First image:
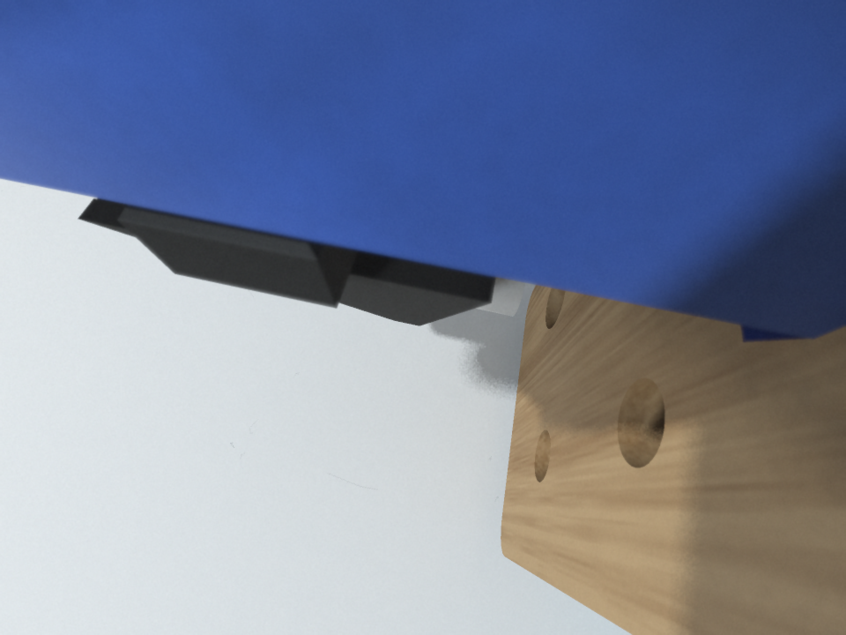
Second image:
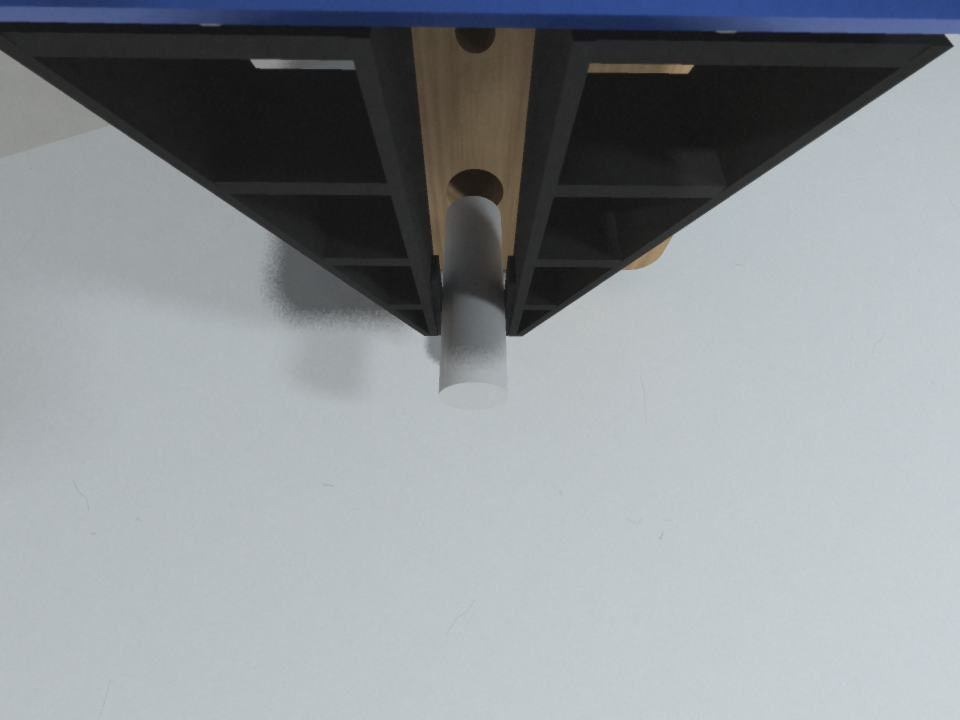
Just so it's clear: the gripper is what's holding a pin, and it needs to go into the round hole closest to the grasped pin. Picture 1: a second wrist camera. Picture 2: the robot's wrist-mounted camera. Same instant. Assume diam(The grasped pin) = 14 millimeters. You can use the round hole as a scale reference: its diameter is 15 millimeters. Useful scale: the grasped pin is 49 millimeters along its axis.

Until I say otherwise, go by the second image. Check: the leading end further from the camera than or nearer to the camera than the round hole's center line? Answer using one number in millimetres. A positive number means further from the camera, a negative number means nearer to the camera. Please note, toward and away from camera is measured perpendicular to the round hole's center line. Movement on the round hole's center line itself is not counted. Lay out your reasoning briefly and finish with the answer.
The second image: leading end at (473, 218), round hole at (474, 192)
The first image: leading end at (518, 289), round hole at (555, 299)
Let g be the gap along the axis, d the offset away from the second image's camera, and s the offset to the right in the second image
s ≈ -0.5 mm
In the second image it looks 5.9 mm out along the axis: 0.68 g + 0.74 d = 5.9
In the first image it looks 9.1 mm out along the axis: 0.97 g + 0.2 d - 0.13 s = 9.1
Solving: g = 9.5 mm, d = -0.7 mm
Final answer: -0.7

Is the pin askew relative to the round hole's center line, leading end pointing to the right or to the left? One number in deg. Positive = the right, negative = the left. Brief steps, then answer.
Leading end at (473, 218)
30 mm back along its center line: (473, 317)
If it were straight, that would be at (472, 320)
The difference has a component of 0.7 px to the right
At about 4.55 px/mm, that's 0.7 / 4.55 = 0.2 mm
Its back end leans asin(0.2 / 30) = 0° that way
Final answer: 0

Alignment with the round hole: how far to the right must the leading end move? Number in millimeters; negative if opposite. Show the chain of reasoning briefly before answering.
Leading end at (473, 218), round hole at (474, 192)
Gap along the axis ≈ 9.4 mm
Pushed straight in, it lands at (473, 190)
Its miss has a component of 1.8 px to the left
Scale that way ≈ 3.82 px/mm
Offset = 1.8 / 3.82 = 0.5 mm
Final answer: 0.5

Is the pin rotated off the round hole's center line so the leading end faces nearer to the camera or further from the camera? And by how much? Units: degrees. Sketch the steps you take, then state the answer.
If it were straight, the pin would be seen about 46° from end-on
It's seen about 44° from end-on
Its back end leans 46 - 44 = 2° nearer to the camera, so its leading end points further from the camera
Final answer: further, 2°

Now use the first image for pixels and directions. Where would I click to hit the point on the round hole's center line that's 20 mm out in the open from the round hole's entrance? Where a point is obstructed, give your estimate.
(476, 283)

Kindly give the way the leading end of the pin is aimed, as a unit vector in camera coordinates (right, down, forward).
[0.98, 0.22, -0.05]

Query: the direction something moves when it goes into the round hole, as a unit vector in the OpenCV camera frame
[0.98, 0.21, -0.07]

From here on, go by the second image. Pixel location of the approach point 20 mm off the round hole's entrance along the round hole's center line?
(474, 252)

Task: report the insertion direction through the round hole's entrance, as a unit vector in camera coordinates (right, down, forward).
[0.00, -0.90, 0.44]

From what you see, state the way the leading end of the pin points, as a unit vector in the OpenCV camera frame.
[-0.01, -0.88, 0.47]

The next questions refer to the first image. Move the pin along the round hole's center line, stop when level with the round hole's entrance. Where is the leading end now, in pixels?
(556, 296)
